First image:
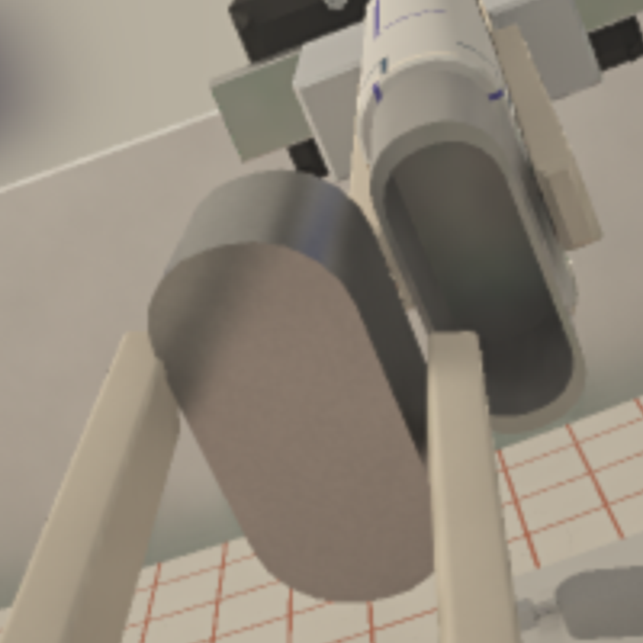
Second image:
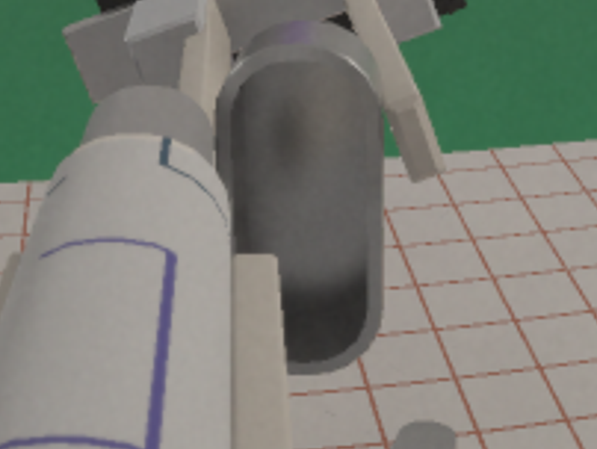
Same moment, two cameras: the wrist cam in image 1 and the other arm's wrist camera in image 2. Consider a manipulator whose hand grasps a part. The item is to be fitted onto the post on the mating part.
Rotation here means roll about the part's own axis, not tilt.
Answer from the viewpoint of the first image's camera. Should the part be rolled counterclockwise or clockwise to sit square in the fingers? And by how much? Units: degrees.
19 degrees clockwise

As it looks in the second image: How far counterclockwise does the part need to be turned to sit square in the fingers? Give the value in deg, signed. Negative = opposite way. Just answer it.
19
